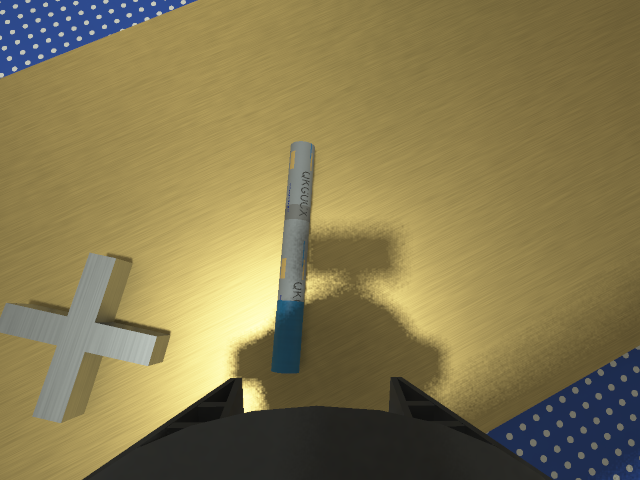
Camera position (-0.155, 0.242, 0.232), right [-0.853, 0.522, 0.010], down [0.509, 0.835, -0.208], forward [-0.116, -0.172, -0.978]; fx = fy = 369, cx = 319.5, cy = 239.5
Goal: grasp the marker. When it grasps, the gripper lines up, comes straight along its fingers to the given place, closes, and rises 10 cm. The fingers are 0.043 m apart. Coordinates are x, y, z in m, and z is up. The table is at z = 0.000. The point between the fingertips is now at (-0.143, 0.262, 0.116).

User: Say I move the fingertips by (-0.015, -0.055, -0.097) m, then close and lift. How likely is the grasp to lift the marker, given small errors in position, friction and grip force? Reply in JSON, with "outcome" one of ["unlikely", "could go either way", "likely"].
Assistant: {"outcome": "unlikely"}

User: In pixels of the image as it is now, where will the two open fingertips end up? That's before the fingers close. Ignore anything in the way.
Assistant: (252, 263) and (326, 262)

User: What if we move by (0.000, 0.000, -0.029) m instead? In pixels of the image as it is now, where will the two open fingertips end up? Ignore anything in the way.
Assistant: (258, 382) and (374, 381)

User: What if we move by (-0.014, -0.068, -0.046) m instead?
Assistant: (216, 222) and (311, 222)

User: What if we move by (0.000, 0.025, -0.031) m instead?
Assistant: (293, 443) and (411, 442)

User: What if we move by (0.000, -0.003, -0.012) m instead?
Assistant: (246, 382) and (377, 382)
